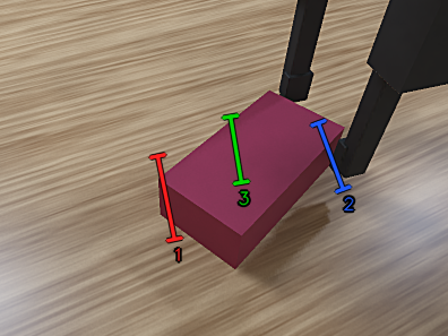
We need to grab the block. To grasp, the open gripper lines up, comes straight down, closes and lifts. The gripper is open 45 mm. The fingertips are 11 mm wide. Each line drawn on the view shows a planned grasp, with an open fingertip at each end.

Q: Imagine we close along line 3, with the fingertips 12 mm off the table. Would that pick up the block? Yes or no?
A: No
